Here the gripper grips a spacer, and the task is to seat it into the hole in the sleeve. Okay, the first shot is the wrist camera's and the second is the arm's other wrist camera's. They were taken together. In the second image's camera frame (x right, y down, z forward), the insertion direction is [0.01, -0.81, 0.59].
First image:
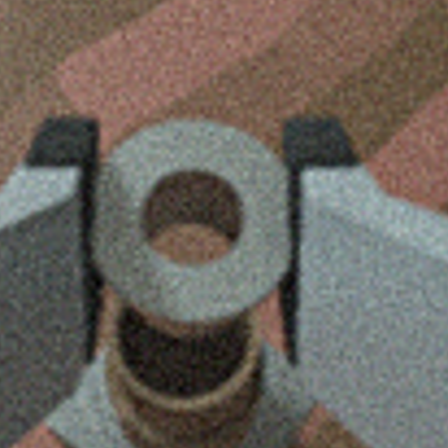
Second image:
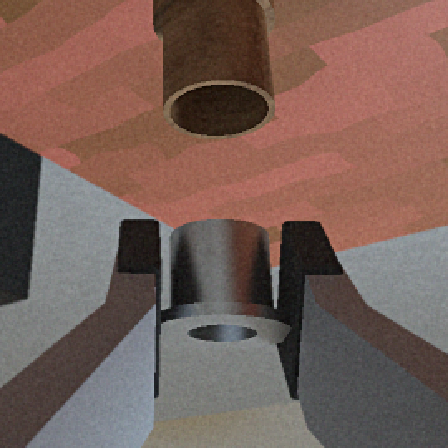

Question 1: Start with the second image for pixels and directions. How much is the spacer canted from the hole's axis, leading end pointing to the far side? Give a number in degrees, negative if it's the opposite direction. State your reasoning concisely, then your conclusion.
If it were straight, the spacer would be seen about 68° from end-on
It's seen about 70° from end-on
Its tail end leans 70 - 68 = 2° to the far side, so its leading end points to the near side
Answer: -2
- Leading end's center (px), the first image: (190, 268)
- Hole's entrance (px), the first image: (183, 332)
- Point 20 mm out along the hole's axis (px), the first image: (182, 294)
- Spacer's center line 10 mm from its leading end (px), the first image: (191, 239)
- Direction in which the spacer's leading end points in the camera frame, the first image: [-0.01, 0.50, 0.87]
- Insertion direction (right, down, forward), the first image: [0.00, 0.46, 0.89]
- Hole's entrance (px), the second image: (218, 111)
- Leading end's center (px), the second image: (219, 236)
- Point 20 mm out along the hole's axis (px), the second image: (224, 204)
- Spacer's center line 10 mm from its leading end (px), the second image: (221, 292)
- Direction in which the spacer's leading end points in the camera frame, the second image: [0.02, -0.83, 0.55]
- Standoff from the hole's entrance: 25.4 mm
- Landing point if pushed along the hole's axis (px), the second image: (213, 116)
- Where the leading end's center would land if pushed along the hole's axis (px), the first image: (190, 320)
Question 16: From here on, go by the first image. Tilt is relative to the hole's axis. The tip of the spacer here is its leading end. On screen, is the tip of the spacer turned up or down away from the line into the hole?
down
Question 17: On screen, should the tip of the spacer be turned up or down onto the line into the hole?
up
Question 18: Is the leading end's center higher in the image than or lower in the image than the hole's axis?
Higher
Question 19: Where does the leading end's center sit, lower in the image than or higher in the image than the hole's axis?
Higher
